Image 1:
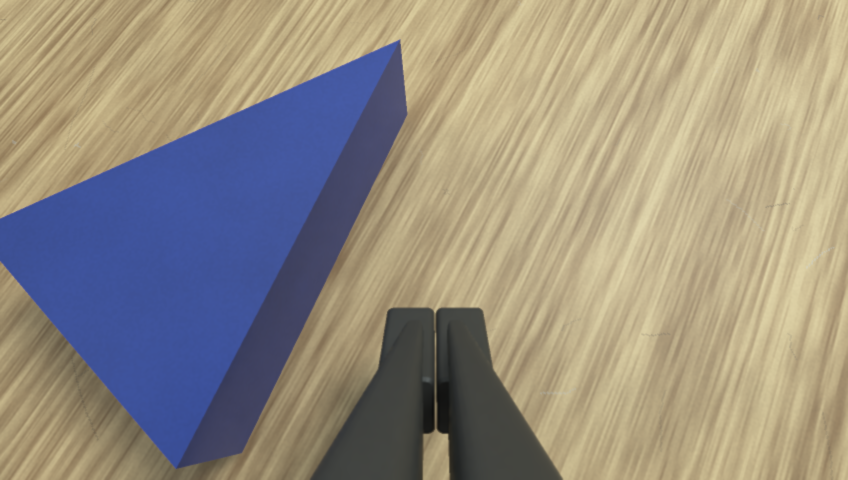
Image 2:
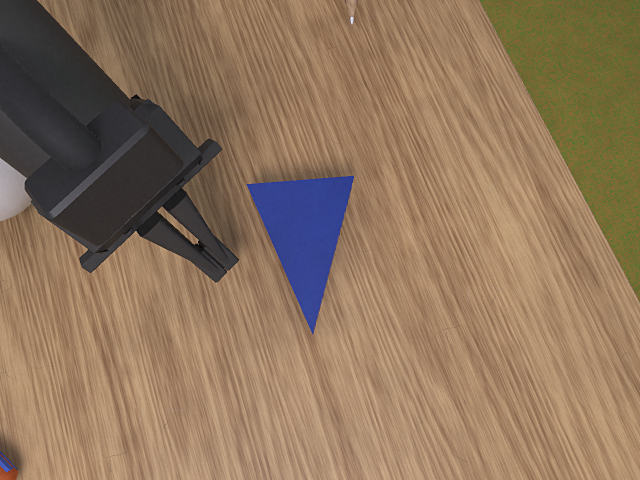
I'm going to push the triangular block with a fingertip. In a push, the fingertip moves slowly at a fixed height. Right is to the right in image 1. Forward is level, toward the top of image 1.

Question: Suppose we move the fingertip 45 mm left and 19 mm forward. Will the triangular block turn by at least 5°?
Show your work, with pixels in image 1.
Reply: The push goes from (435, 331) to (227, 244).
In image 1, it goes mostly left.
The center of mass is at (223, 249). Projected to the push's height, it's at (211, 240).
The push's line passes through the center of mass.
Pushing left, through the center of mass, slides it with almost no turn.
Answer: No.

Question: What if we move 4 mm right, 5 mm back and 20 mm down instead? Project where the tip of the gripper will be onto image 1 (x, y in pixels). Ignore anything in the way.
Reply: (450, 365)
